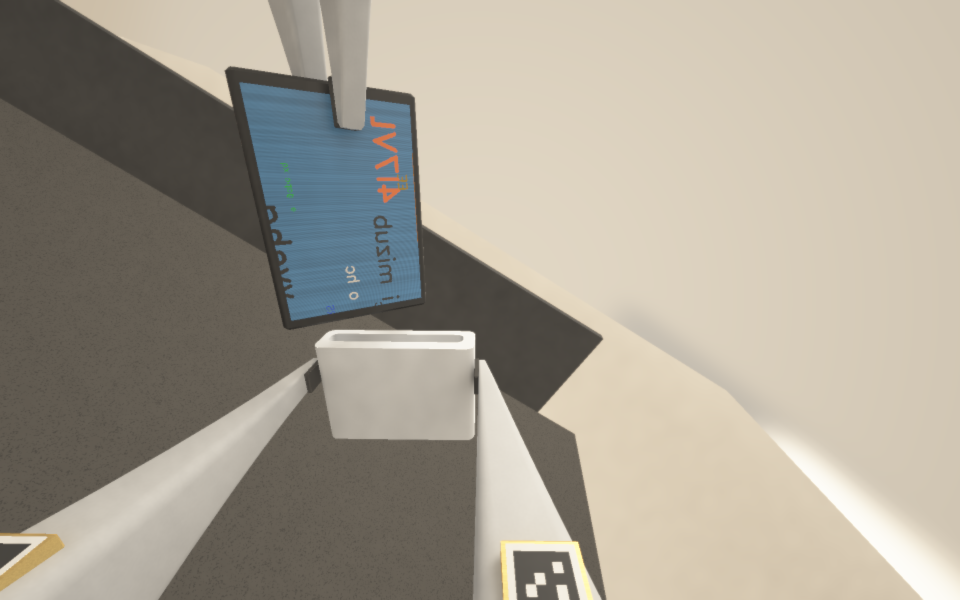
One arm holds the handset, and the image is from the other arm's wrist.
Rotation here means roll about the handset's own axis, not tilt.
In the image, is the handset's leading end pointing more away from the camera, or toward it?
Away
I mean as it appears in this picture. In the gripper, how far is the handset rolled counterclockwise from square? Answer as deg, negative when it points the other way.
-26
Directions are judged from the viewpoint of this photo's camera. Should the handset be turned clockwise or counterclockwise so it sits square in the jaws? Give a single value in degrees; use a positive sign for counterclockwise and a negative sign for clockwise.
26
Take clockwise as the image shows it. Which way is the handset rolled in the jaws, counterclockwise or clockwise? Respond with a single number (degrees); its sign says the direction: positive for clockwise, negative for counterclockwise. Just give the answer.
26
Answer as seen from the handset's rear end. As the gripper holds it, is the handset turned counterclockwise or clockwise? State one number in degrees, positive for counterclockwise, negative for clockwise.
-26
